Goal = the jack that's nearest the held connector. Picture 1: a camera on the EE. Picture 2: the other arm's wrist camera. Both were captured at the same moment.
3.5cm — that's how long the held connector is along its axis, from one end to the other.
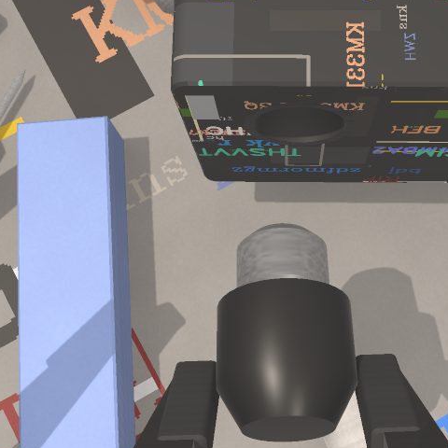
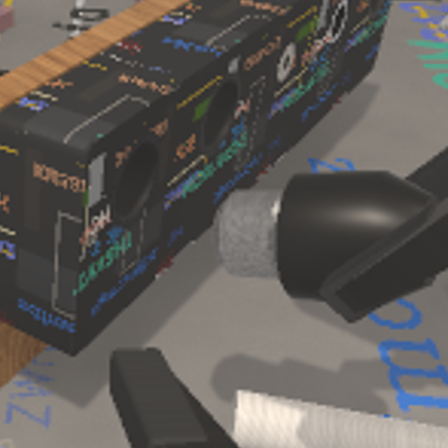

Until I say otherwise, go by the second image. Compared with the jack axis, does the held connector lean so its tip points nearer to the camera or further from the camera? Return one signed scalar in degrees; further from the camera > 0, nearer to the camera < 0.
8
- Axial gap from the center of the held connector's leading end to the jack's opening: 21 mm
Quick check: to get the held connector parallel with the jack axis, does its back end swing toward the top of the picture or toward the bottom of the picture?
Down
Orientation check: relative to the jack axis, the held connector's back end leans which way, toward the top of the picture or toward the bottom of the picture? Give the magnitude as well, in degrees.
17° up
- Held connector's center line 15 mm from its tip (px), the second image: (305, 235)
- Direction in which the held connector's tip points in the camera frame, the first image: [-0.03, -0.87, 0.49]
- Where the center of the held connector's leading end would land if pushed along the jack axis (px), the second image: (128, 198)
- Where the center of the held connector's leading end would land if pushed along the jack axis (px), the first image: (282, 130)
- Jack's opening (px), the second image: (137, 181)
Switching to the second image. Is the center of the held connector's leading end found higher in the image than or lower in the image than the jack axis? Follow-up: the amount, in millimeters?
4 mm lower
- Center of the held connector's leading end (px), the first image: (281, 240)
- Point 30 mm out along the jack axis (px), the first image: (298, 285)
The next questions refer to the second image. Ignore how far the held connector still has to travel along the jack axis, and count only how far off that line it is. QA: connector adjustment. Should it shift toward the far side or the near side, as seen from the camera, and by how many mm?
Far side, 1 mm
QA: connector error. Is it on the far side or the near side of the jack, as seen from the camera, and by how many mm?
Near side, 1 mm
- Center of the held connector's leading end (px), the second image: (225, 232)
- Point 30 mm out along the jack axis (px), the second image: (279, 229)
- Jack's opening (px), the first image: (299, 125)
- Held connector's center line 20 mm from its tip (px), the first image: (285, 341)
